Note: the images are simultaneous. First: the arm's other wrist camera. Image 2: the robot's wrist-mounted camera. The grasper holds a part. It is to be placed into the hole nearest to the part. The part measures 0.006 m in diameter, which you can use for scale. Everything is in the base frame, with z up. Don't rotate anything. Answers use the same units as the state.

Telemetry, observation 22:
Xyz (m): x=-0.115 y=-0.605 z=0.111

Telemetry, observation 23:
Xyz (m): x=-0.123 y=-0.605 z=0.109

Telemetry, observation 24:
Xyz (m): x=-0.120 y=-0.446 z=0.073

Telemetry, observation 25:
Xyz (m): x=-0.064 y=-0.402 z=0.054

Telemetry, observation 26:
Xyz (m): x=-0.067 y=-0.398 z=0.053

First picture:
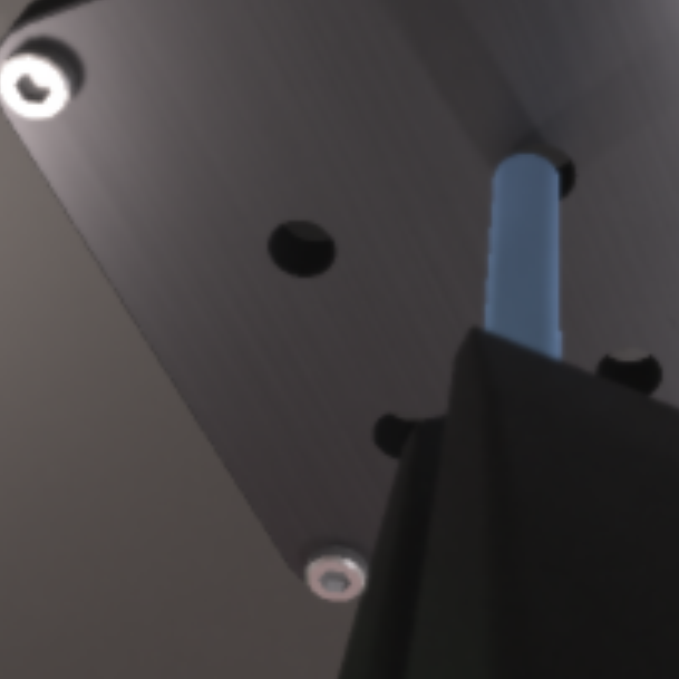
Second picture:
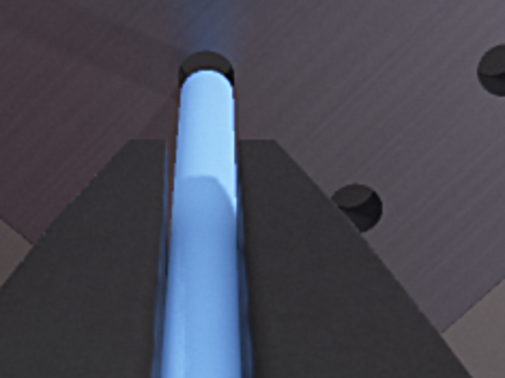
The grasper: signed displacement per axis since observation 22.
x=0.048 y=0.207 z=-0.058

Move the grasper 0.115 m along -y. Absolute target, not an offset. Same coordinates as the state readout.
x=-0.067 y=-0.513 z=0.053
